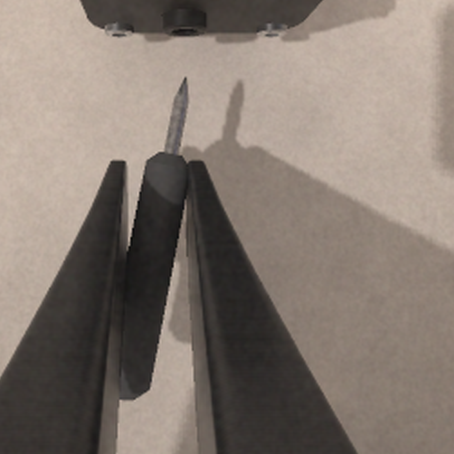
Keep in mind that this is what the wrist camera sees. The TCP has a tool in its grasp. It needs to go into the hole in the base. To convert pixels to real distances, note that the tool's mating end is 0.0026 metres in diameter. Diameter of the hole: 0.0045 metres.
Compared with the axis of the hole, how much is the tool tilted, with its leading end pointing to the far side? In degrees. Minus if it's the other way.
-2.0

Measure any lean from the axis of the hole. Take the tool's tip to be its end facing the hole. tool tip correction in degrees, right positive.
-11.5

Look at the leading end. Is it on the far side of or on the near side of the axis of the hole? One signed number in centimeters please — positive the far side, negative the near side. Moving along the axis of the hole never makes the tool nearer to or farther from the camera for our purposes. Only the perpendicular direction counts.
-0.1
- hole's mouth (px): (184, 32)
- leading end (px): (185, 77)
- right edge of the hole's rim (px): (197, 32)
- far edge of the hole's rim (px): (185, 35)
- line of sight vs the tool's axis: 82.3°
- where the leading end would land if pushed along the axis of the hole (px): (185, 30)
